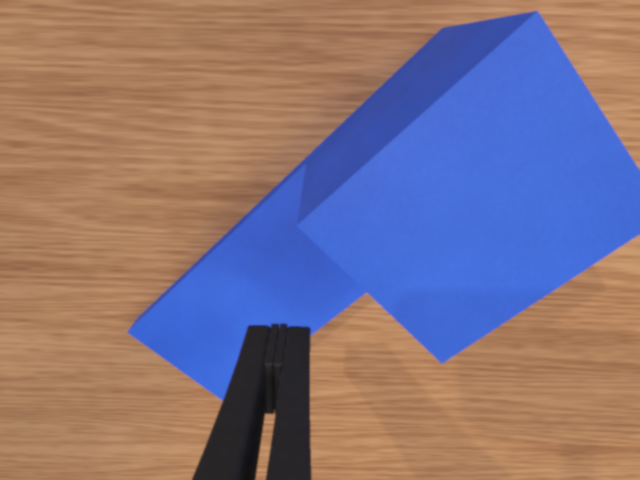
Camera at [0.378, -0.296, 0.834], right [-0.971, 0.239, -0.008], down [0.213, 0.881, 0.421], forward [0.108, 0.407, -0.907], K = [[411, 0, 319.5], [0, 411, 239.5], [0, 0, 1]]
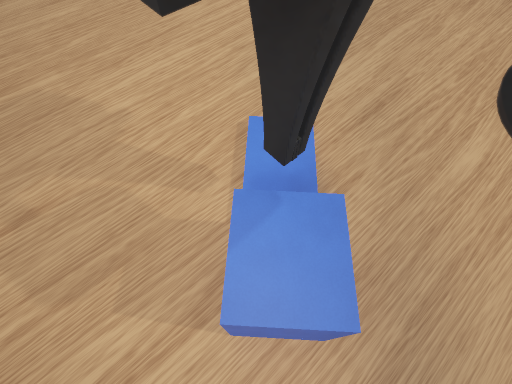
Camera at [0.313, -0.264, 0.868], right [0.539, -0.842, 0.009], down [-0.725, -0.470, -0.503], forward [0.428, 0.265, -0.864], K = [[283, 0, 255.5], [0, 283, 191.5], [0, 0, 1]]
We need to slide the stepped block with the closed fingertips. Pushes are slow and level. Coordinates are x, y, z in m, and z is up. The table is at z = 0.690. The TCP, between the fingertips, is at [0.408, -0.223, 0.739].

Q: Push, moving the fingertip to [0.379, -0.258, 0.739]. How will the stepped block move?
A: It slides, and turns clockwise by about 10° (seen from above).
